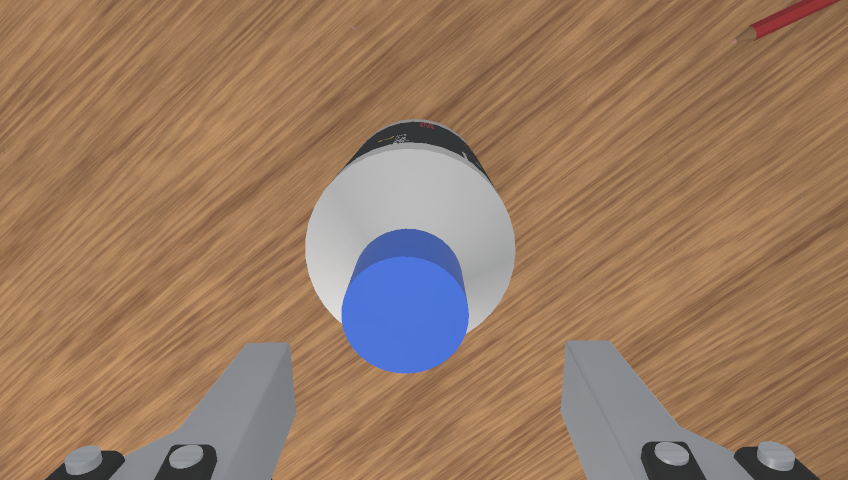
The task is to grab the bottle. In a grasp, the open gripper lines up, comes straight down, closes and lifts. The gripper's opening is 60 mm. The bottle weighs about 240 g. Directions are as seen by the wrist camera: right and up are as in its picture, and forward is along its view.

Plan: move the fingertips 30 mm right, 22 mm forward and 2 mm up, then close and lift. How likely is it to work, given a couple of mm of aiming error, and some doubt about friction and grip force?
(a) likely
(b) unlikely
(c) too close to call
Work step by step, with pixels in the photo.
Open fingertips: (427, 349) and (655, 347)
Their height above the table: 124 mm
Way in: a finger hits the bottle at (387, 354).
Answer: b

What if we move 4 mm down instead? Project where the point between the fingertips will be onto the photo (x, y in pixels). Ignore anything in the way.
(427, 397)

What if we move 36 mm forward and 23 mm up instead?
(427, 266)

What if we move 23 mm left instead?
(326, 379)

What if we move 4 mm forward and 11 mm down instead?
(428, 421)
